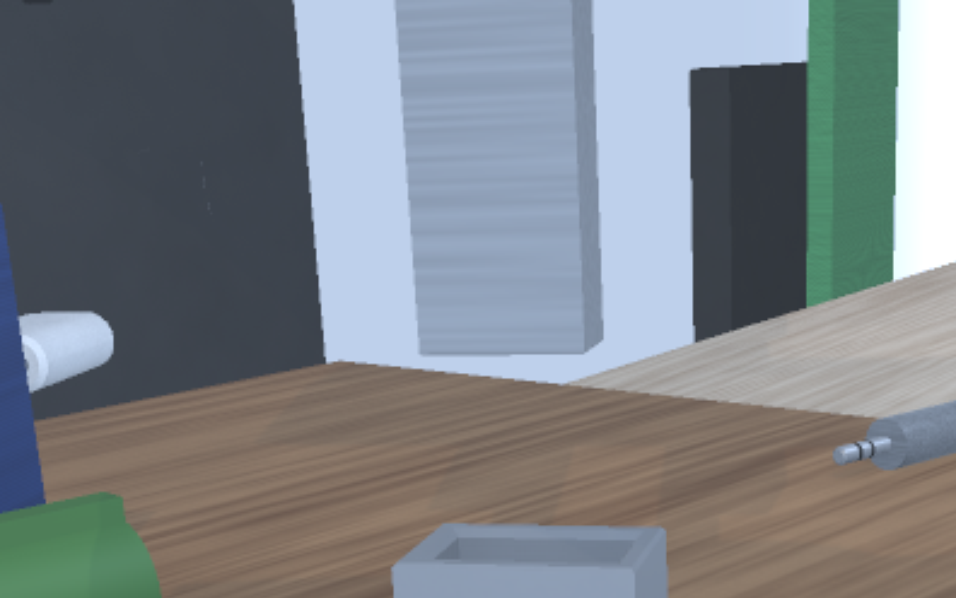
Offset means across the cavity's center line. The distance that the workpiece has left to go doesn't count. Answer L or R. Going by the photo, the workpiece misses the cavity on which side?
L

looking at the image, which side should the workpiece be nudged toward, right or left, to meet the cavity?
right

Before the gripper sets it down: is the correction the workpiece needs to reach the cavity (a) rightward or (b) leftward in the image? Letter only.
a
